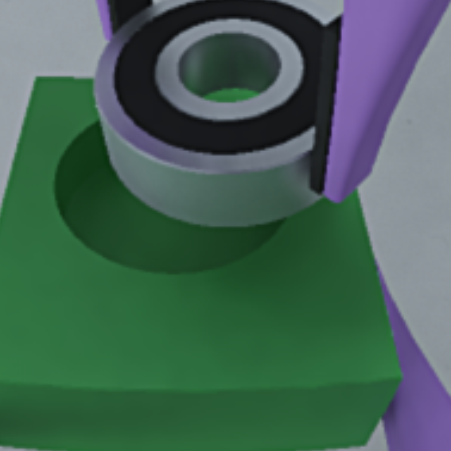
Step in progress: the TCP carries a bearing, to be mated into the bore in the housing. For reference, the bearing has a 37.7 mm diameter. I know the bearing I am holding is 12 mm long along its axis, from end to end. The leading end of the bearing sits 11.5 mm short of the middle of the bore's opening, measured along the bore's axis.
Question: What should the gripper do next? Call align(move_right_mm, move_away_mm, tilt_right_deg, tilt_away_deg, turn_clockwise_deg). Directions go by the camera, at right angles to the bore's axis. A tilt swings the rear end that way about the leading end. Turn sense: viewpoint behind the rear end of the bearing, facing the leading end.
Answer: align(-8.7, -0.6, 5, 5, 0)
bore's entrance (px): [174, 177]
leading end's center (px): [232, 122]
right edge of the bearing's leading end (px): [358, 115]
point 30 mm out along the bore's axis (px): [172, 19]
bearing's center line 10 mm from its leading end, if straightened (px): [235, 69]
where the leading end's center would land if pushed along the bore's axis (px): [229, 176]
